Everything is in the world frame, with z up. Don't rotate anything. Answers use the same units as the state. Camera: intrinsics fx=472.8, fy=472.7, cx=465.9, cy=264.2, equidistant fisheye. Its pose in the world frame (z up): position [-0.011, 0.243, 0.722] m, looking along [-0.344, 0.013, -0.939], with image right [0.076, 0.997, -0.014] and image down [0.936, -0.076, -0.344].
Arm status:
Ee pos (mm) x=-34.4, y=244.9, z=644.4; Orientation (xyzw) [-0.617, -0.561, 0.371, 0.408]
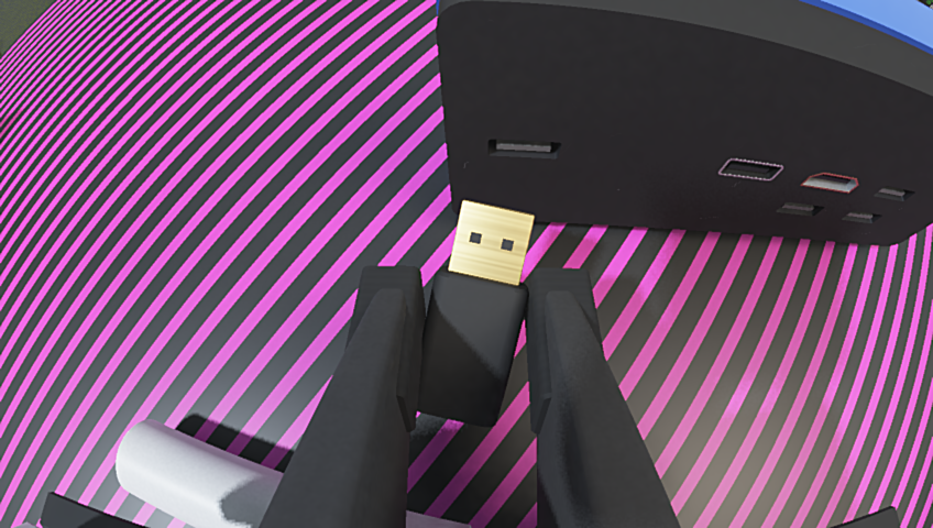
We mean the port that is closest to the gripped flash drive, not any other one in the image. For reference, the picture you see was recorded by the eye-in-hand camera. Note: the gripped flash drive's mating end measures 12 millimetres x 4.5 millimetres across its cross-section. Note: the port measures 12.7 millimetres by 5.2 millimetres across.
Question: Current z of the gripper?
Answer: 644.4
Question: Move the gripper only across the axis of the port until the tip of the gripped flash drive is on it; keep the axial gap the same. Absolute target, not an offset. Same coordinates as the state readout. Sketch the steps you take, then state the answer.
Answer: Now at x=-34.4, y=244.9, z=644.4
Move by x=0.5, y=4.2, z=1.1
x: -34.4 + 0.5 = -33.9
y: 244.9 + 4.2 = 249.1
z: 644.4 + 1.1 = 645.5
Answer: x=-33.9, y=249.1, z=645.5
